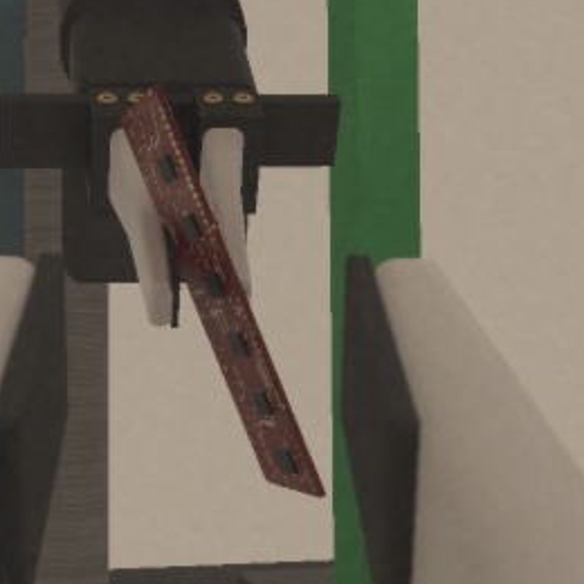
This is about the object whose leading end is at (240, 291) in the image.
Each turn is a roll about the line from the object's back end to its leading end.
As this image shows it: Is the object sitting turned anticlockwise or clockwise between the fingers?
anticlockwise
